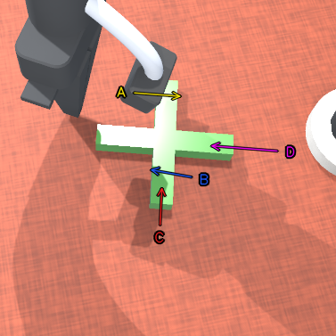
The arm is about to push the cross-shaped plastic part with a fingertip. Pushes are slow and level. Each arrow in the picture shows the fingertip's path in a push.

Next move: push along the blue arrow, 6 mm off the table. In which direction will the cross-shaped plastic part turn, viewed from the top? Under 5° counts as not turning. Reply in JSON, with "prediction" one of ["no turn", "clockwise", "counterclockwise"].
{"prediction": "clockwise"}
